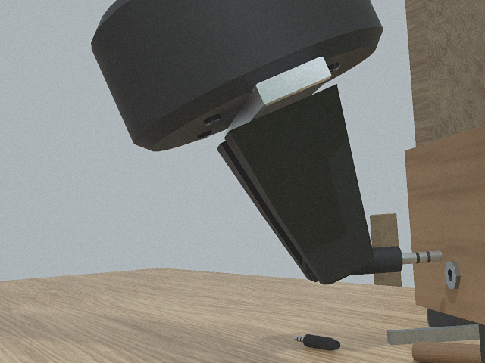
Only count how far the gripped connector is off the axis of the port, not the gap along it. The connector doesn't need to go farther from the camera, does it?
Yes, it does.
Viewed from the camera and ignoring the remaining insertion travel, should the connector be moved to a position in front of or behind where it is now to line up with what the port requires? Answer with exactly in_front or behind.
behind
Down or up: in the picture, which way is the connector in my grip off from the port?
up
